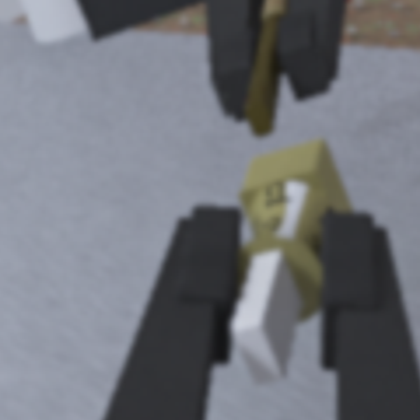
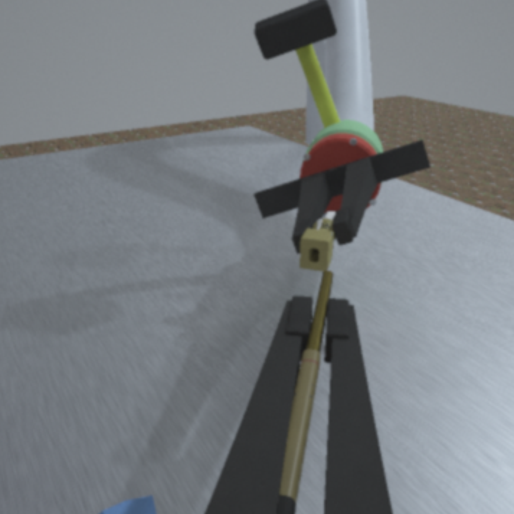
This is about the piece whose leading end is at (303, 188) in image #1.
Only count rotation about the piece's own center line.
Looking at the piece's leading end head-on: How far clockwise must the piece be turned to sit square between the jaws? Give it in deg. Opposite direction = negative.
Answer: -22
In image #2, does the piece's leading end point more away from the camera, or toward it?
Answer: Toward
